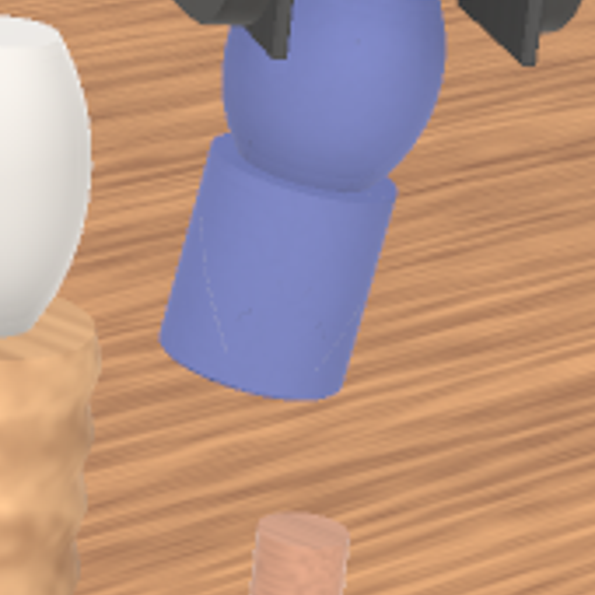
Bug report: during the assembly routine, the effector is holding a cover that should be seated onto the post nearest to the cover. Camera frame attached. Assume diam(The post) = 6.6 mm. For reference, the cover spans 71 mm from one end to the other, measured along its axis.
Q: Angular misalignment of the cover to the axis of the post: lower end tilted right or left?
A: left
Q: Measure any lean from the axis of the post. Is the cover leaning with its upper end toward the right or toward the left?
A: Its upper end is leaning toward the right.
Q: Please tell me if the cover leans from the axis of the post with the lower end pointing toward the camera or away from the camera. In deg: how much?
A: toward, 2°
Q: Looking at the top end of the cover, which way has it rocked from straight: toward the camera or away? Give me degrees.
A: Away from the camera, 2°
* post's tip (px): (303, 530)
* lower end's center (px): (249, 364)
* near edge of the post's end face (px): (302, 547)
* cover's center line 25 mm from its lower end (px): (341, 32)
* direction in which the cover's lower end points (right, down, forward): [-0.23, 0.93, 0.28]
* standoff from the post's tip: 12 mm
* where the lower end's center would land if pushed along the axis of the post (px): (231, 523)
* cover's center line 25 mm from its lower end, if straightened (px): (287, 25)
